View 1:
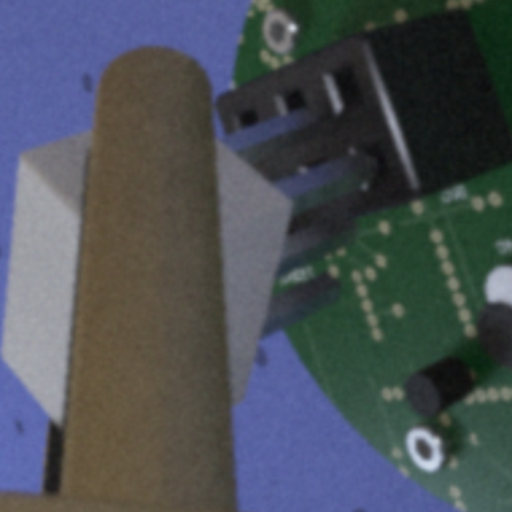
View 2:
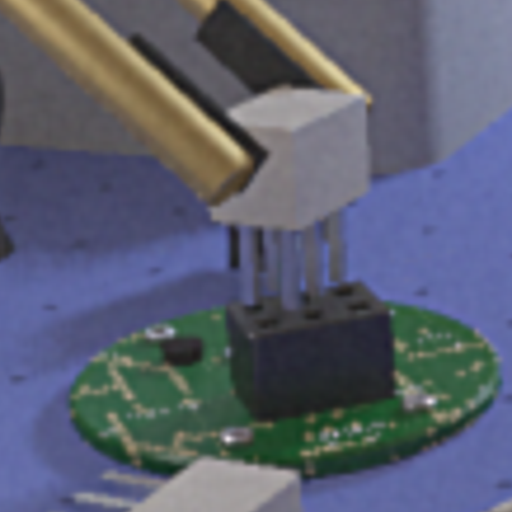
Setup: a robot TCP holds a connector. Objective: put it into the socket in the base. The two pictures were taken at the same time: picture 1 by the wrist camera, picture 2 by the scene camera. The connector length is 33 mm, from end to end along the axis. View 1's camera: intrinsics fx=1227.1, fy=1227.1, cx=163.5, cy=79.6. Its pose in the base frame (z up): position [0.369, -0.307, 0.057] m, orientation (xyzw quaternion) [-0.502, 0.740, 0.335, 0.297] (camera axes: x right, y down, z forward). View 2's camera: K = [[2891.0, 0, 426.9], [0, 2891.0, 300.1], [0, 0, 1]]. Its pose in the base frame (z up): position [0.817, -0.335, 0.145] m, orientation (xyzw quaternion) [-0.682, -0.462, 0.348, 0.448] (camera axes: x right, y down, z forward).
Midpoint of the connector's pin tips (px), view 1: [322, 205]
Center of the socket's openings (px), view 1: [306, 145]
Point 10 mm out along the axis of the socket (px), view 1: [235, 168]
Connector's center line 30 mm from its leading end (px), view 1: [85, 306]
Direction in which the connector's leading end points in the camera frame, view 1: [0.78, -0.24, 0.57]
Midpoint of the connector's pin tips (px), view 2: [296, 291]
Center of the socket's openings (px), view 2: [307, 306]
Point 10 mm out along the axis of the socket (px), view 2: [303, 252]
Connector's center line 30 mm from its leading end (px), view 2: [286, 123]
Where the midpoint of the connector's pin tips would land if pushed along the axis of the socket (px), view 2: [296, 295]
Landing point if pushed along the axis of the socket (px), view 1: [326, 203]
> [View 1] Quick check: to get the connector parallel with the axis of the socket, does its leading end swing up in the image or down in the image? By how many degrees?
Down, 2°
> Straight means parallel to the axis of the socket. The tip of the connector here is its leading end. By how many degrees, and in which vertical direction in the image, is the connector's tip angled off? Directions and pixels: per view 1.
2° up
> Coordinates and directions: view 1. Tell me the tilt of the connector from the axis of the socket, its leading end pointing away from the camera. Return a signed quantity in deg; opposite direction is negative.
-2
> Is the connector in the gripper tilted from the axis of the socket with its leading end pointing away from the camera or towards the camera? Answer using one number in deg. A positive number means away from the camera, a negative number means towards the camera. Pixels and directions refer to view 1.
-2
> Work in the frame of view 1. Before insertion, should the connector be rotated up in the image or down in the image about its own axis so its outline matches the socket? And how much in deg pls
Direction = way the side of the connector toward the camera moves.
Down, 43°
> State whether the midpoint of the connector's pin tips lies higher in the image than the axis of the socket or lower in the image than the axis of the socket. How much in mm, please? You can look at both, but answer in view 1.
Lower, 6.4 mm
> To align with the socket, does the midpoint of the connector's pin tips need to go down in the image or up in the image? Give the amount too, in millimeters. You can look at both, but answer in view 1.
Up, 6.4 mm
